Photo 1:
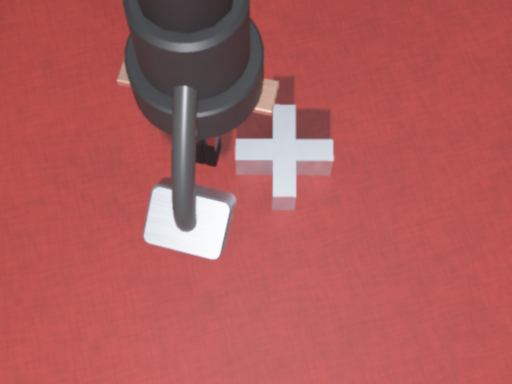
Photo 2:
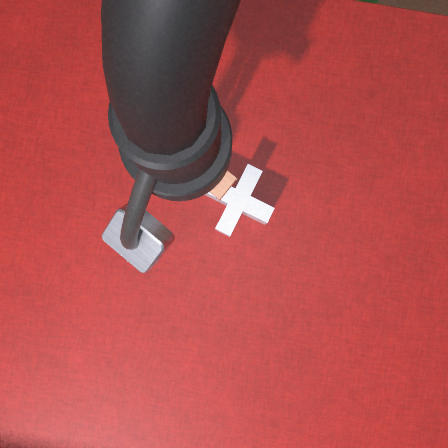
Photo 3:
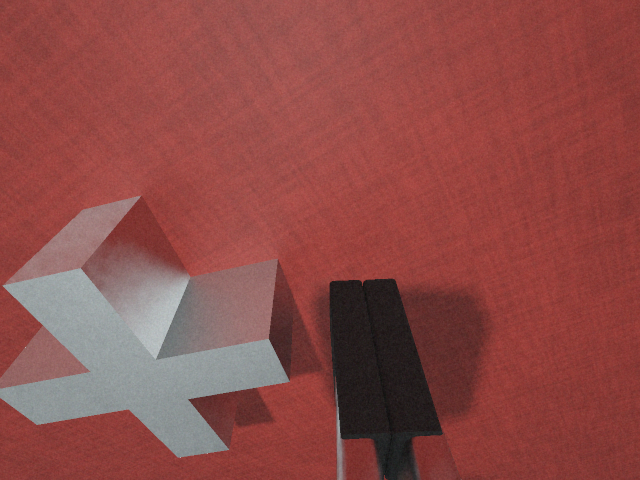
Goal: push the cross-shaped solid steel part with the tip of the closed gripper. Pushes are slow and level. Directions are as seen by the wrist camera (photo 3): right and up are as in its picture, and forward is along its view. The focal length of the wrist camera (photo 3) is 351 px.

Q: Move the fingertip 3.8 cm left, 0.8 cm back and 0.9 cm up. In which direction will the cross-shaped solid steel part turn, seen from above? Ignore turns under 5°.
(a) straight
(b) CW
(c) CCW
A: c
